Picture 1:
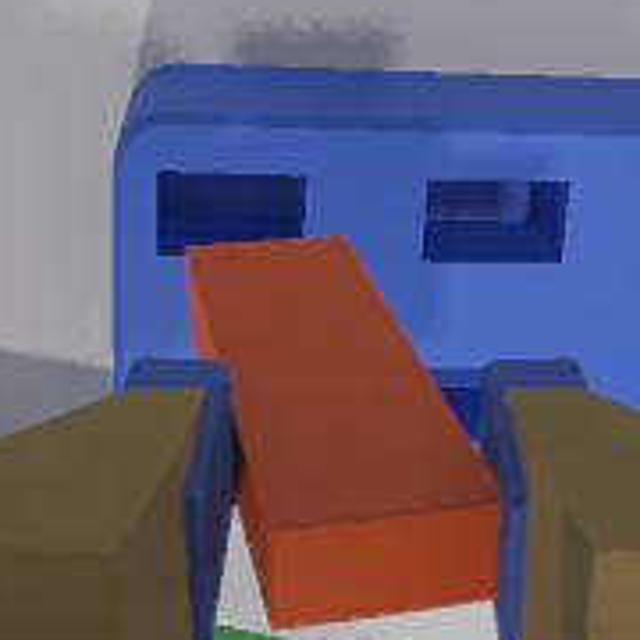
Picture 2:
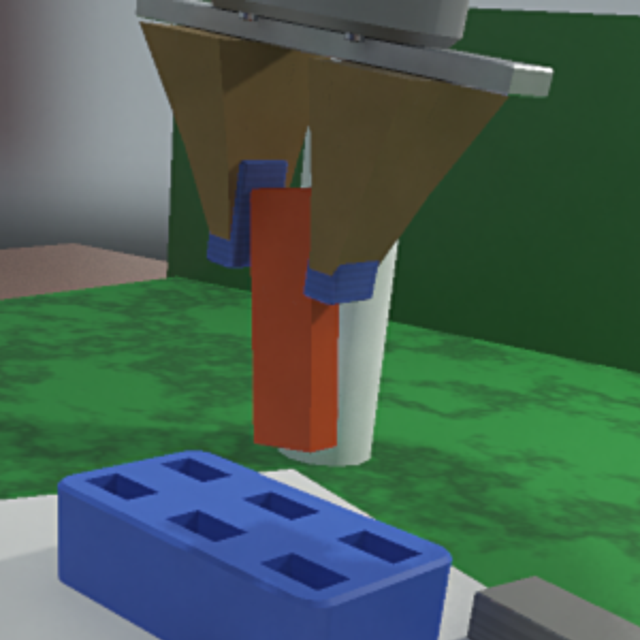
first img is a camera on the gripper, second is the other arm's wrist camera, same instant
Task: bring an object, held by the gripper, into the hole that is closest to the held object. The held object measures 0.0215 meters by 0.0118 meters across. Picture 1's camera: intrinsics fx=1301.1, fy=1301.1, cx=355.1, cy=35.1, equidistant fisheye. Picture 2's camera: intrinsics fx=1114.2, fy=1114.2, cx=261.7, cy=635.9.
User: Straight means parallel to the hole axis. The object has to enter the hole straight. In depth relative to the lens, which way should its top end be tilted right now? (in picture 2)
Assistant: Toward the lens

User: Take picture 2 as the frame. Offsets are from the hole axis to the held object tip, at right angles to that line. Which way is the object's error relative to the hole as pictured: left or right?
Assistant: Left

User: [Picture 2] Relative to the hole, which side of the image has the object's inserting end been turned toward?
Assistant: Right

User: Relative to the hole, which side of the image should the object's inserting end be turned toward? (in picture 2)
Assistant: Left
